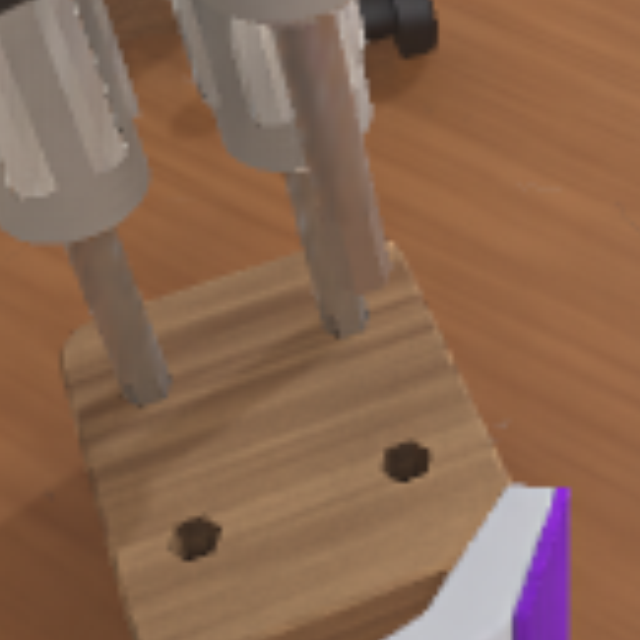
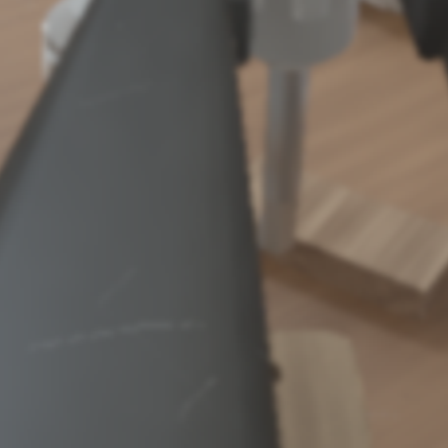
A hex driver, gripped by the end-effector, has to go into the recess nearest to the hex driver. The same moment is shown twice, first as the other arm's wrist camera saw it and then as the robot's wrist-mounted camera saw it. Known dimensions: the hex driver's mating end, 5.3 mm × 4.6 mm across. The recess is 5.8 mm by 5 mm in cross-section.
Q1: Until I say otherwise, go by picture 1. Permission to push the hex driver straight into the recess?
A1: Yes. It's lined up and straight, so slide it straight in.
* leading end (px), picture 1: [364, 277]
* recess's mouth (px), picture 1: [406, 461]
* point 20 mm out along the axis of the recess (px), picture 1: [377, 338]
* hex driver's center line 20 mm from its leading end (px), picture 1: [327, 120]
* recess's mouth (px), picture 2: [264, 373]
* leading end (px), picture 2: [276, 242]
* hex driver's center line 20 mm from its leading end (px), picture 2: [284, 134]
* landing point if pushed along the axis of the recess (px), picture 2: [264, 372]
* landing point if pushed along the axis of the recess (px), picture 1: [407, 461]

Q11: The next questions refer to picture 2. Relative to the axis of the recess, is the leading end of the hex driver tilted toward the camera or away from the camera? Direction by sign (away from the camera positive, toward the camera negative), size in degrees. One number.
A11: 0
